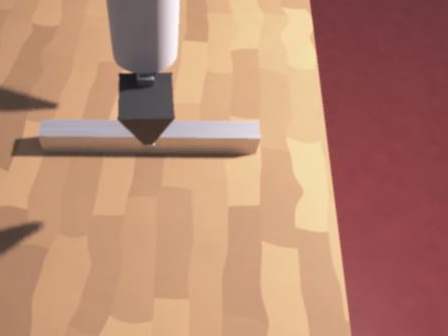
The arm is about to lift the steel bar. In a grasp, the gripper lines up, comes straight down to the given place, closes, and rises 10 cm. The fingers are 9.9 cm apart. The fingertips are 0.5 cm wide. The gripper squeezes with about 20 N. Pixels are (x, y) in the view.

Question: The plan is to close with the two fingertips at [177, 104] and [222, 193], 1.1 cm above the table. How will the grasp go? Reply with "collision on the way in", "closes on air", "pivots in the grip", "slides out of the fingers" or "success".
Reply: pivots in the grip
